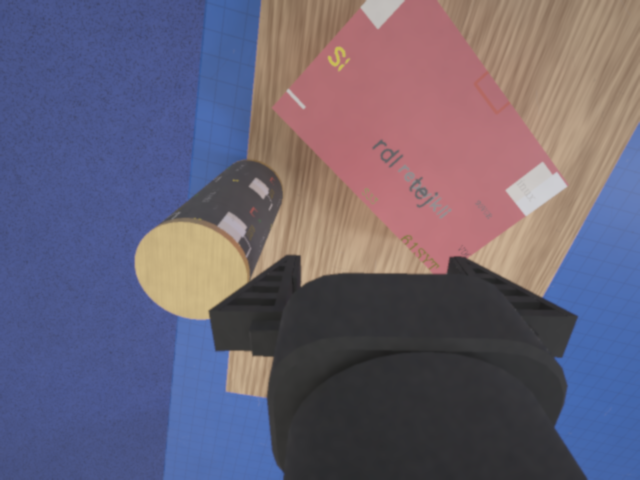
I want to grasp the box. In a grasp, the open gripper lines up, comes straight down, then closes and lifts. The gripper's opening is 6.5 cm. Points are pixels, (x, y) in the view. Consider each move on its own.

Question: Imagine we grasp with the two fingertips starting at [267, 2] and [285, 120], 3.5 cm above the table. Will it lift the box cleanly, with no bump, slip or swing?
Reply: No.

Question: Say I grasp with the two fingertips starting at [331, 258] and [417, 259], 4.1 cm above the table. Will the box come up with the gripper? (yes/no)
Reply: no

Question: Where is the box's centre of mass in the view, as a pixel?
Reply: [414, 140]
